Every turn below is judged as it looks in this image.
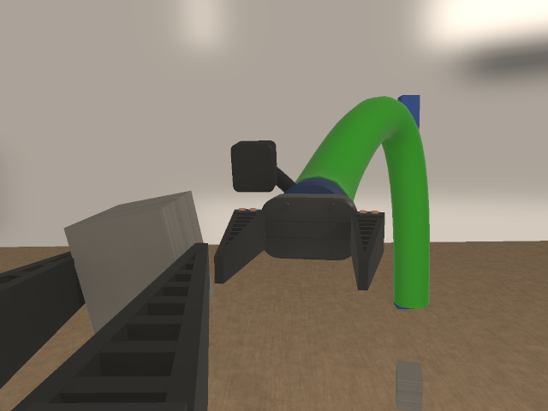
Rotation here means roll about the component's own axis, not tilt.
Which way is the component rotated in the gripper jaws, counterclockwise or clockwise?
counterclockwise
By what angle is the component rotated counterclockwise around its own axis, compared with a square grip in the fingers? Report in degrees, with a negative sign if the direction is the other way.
10
